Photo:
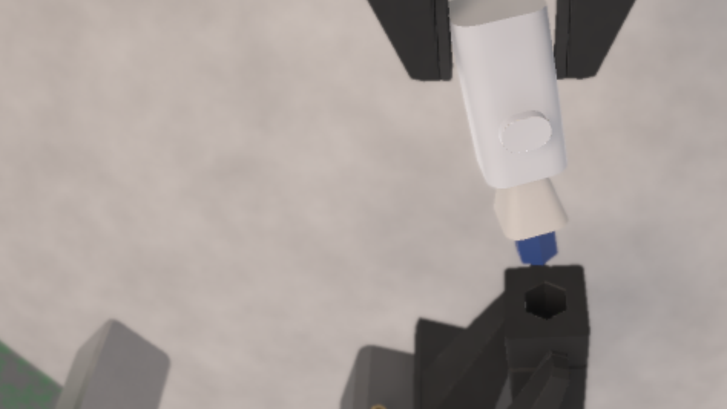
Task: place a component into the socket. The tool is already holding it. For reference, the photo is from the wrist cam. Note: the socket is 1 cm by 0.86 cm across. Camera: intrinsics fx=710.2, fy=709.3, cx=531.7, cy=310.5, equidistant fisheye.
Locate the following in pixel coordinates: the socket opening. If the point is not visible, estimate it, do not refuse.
(545, 300)
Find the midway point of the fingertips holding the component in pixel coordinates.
(503, 73)
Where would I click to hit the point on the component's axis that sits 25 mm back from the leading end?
(519, 149)
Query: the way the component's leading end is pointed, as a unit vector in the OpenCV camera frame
[0.13, 0.69, 0.71]
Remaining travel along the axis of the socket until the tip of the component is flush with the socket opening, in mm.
11 mm
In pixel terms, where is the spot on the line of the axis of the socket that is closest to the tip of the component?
(544, 265)
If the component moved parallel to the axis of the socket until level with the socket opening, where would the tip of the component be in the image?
(538, 287)
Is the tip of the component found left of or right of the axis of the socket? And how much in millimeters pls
1 mm left
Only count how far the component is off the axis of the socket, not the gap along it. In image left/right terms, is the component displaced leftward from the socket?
Yes
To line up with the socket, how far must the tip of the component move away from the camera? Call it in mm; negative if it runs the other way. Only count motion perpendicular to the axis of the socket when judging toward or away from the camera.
-4
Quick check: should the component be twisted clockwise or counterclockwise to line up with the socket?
clockwise
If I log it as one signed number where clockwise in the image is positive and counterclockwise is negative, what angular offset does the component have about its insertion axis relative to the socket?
-14°
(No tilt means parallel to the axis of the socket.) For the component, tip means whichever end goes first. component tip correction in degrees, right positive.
-6
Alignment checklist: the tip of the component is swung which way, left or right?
right
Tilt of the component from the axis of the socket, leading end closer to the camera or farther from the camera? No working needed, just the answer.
closer
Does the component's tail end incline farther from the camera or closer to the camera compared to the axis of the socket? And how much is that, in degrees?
8° farther
